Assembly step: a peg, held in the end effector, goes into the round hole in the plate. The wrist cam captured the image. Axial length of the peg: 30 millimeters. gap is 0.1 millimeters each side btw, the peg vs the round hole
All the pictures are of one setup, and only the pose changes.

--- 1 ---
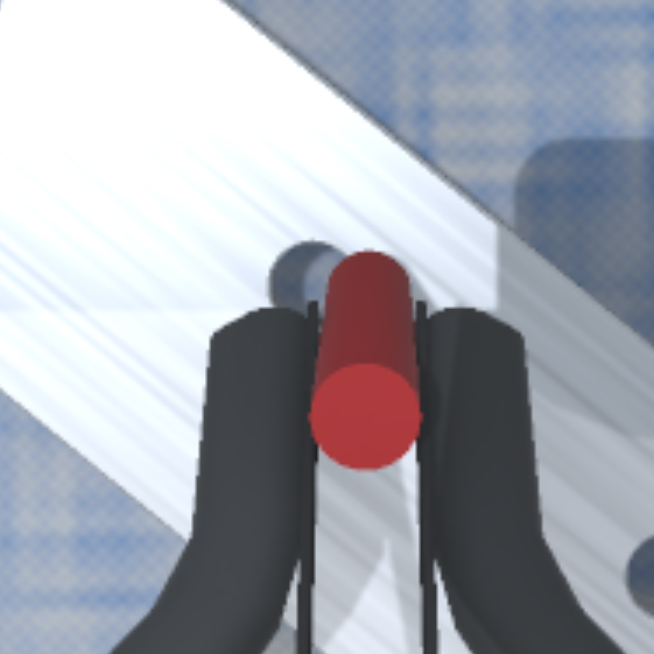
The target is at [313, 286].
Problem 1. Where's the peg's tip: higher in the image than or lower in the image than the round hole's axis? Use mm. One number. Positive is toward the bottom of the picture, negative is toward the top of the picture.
0
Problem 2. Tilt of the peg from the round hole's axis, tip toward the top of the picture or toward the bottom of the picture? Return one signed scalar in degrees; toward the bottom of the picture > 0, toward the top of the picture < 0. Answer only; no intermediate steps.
-6
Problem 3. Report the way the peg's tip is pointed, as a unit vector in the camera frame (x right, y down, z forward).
[0.01, -0.11, 0.99]

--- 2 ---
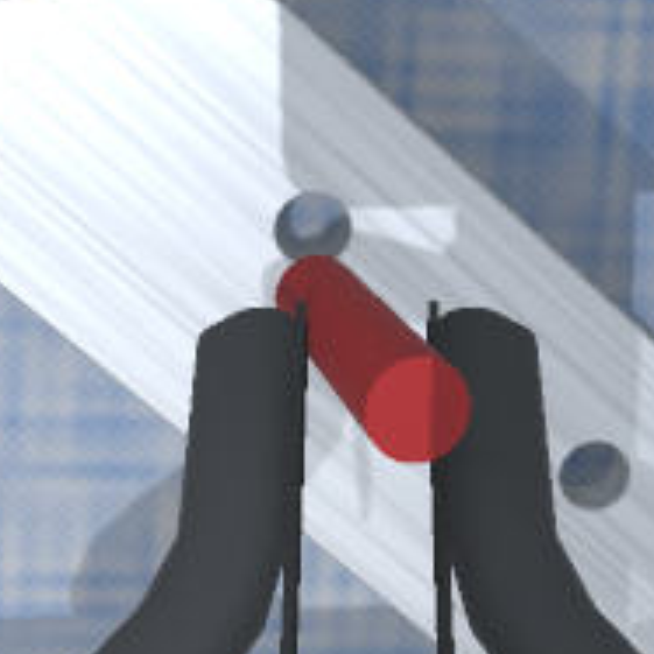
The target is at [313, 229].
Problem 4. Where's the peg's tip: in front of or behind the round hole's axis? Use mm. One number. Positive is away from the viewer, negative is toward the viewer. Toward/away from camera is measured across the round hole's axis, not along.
-1
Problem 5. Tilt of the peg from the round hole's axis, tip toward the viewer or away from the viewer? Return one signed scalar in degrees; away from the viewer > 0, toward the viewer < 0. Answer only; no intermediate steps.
3
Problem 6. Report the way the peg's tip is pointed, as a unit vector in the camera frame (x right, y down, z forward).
[-0.25, -0.09, 0.96]

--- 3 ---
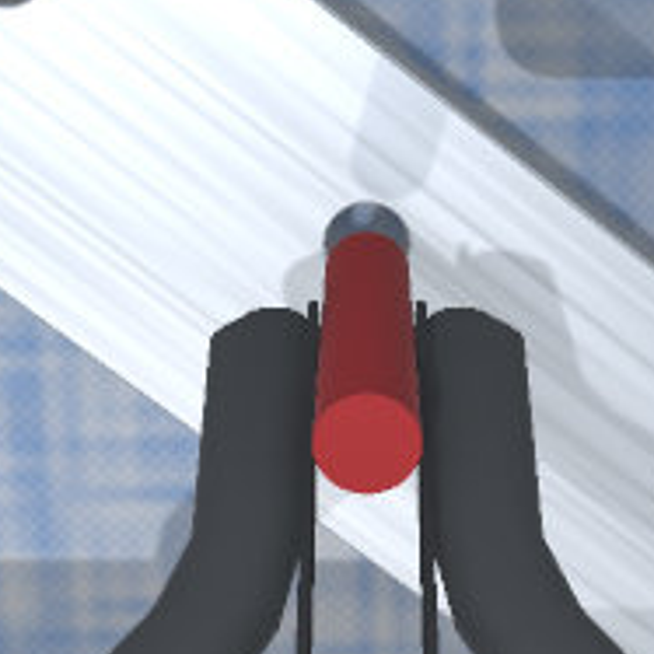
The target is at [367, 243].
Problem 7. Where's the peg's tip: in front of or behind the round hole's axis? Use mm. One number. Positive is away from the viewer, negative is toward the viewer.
0
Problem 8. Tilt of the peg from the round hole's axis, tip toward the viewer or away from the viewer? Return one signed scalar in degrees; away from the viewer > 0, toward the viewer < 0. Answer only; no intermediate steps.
0
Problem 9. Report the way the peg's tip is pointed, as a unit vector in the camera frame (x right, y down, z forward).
[0.00, -0.23, 0.97]

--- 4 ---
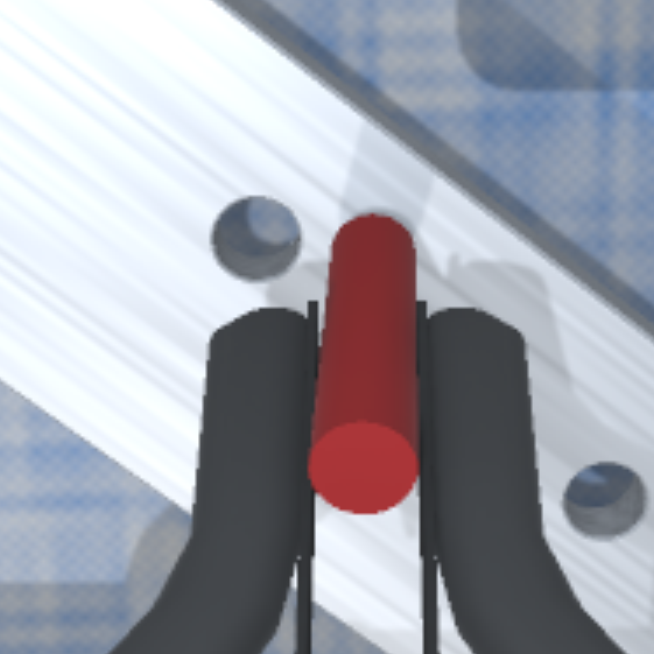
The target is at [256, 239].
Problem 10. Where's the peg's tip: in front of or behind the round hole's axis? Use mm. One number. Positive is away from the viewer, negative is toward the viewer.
0
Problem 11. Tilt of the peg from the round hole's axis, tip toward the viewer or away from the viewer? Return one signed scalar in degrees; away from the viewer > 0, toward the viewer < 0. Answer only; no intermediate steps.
-7
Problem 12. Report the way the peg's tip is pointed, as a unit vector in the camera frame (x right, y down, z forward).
[0.03, -0.34, 0.94]

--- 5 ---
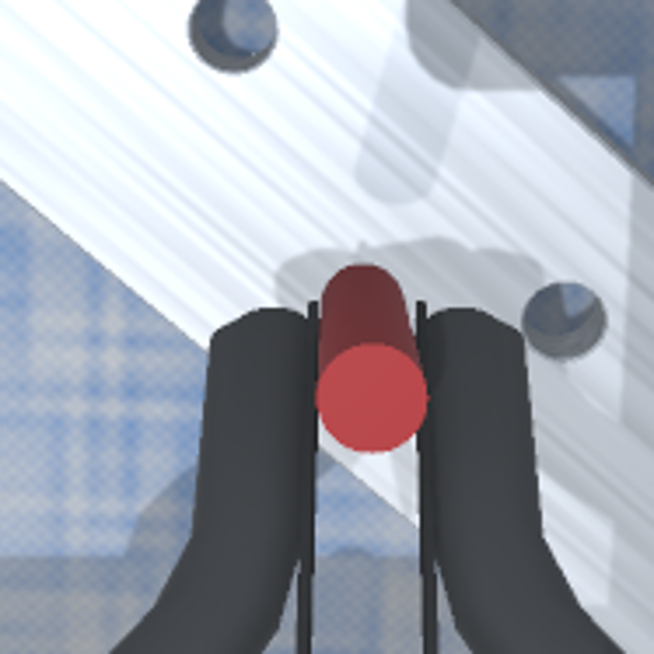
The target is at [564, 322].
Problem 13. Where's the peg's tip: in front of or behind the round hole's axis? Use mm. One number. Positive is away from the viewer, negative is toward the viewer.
-8
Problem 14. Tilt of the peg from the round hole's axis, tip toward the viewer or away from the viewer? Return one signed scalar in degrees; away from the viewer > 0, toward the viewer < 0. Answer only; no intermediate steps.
11
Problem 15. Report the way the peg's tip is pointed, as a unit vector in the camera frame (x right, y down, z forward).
[-0.02, -0.03, 1.00]

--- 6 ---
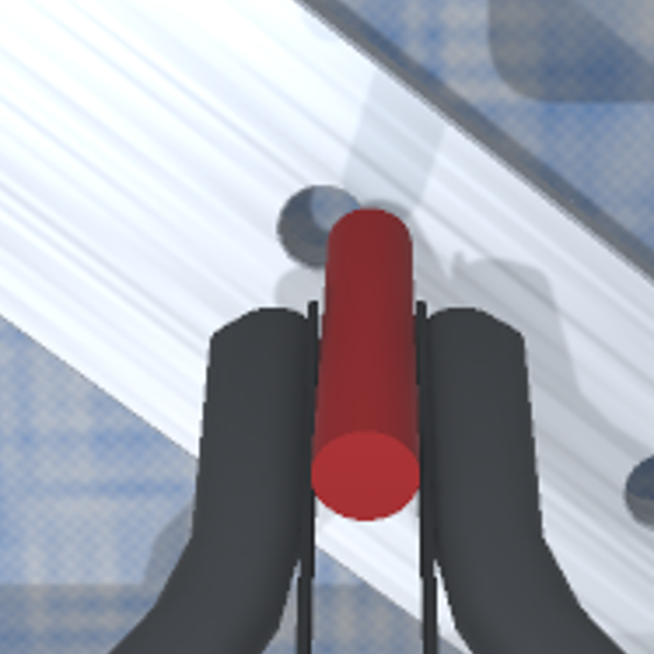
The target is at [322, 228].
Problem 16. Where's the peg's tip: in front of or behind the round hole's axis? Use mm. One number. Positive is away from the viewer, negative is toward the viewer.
0
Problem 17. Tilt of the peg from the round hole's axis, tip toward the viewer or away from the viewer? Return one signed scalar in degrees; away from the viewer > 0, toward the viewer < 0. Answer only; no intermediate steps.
-10
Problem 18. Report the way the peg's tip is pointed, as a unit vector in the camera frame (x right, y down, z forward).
[0.01, -0.38, 0.92]

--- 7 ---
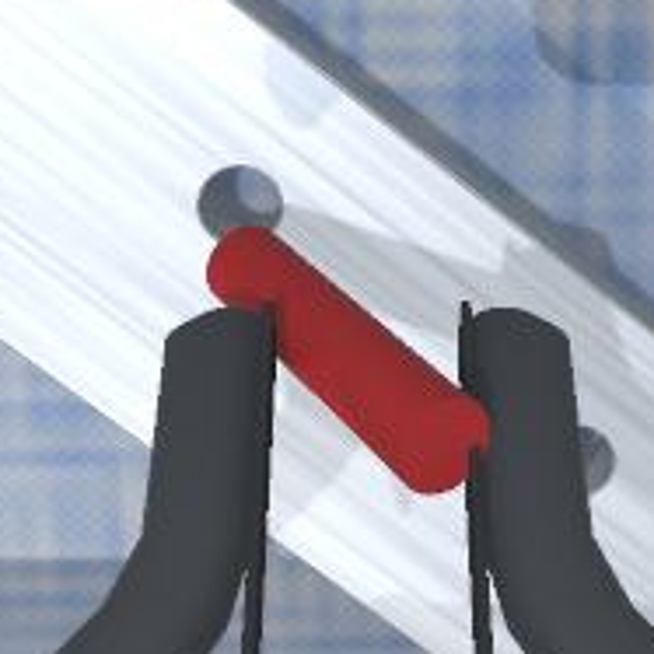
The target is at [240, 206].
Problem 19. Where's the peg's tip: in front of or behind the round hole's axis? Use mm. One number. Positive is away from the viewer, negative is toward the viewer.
1
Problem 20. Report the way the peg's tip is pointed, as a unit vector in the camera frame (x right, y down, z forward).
[-0.50, -0.29, 0.82]

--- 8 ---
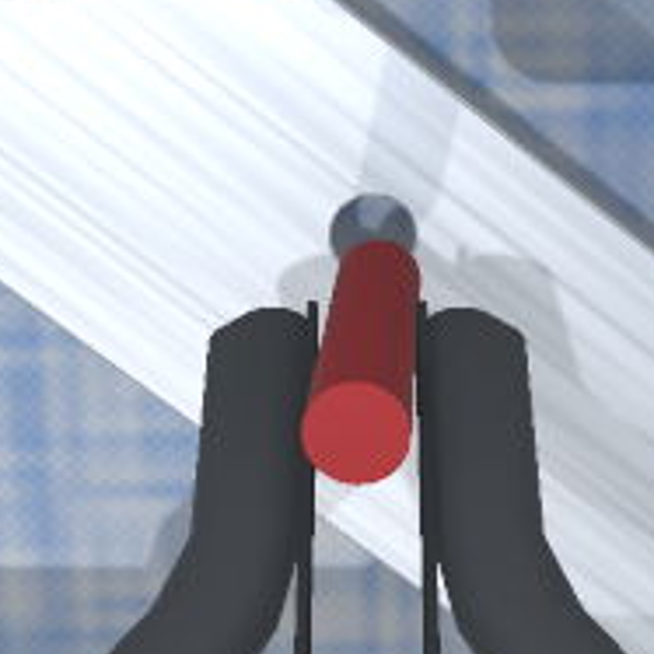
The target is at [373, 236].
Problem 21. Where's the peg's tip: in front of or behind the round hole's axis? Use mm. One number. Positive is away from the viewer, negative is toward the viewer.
2
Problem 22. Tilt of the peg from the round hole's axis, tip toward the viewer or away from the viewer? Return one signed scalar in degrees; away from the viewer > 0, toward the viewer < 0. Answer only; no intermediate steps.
3
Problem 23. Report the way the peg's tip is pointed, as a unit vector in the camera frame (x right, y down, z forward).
[0.05, -0.18, 0.98]
